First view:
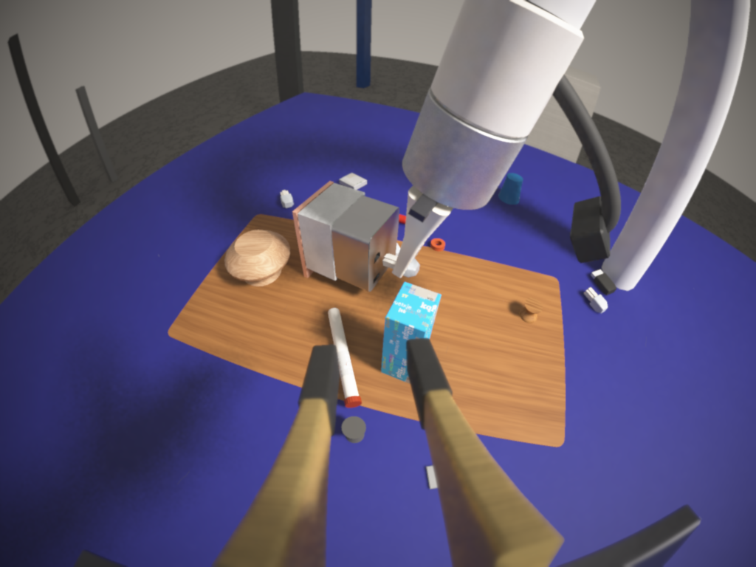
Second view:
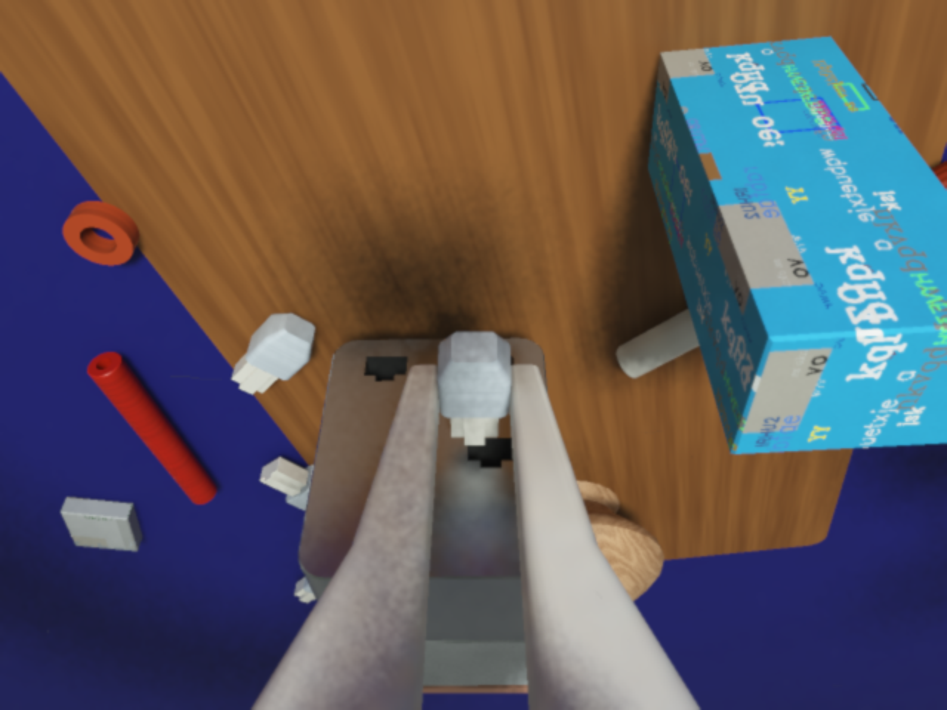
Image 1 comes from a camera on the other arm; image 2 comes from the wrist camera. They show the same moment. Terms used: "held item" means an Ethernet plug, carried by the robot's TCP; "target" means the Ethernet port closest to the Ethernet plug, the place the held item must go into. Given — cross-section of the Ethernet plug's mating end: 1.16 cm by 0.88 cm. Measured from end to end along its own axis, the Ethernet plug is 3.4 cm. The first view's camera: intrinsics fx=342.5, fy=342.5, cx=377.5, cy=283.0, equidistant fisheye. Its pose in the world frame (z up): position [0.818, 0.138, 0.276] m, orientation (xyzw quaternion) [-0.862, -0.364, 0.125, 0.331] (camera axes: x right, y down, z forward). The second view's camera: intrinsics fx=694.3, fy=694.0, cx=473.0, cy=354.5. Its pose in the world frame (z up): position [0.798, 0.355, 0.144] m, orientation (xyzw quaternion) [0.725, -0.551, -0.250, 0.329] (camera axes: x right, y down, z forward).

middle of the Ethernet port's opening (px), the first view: [377, 257]
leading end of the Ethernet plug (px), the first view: [385, 259]
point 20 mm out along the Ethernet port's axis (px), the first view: [395, 264]
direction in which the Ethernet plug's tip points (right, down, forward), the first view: [-0.87, -0.32, 0.38]
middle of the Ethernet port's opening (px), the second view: [490, 449]
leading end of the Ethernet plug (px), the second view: [474, 426]
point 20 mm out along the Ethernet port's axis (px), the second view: [490, 403]
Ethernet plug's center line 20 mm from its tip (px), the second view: [474, 383]
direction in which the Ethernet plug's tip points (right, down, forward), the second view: [0.00, 0.59, 0.81]
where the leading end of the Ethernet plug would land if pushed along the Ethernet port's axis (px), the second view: [475, 442]
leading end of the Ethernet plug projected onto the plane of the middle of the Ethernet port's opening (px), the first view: [379, 256]
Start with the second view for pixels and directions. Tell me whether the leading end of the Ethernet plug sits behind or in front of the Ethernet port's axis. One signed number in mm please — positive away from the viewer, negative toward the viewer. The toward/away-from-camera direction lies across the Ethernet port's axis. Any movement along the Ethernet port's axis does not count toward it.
2
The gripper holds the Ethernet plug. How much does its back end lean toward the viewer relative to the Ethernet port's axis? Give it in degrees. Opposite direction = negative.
5
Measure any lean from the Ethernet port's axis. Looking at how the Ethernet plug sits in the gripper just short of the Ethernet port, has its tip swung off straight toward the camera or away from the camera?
Its tip has swung 5° away from the camera.
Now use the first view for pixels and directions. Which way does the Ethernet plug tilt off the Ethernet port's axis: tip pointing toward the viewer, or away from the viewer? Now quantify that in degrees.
5° away
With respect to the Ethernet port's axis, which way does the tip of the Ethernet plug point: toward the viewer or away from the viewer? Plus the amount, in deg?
5° away
